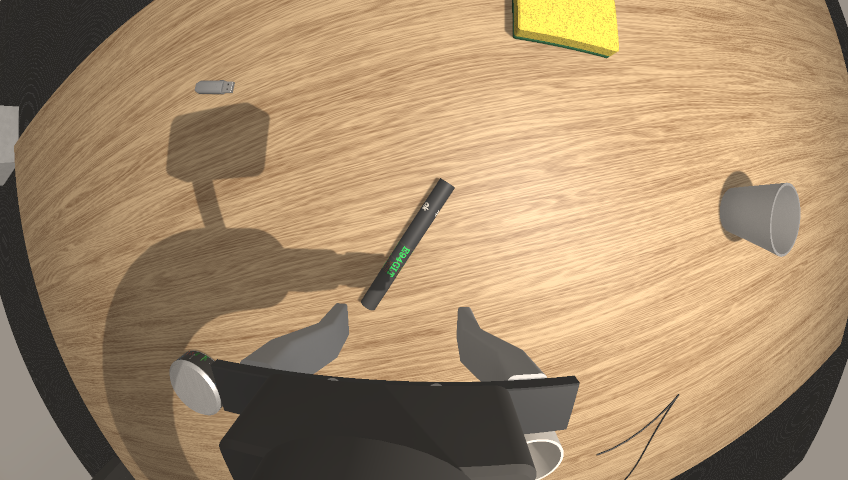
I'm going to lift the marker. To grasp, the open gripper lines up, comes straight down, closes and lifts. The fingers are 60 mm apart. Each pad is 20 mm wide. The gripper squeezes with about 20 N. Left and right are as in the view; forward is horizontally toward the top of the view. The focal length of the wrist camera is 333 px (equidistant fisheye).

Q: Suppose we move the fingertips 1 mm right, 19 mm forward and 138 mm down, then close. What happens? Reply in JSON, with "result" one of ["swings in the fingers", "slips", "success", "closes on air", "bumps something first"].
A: {"result": "success"}
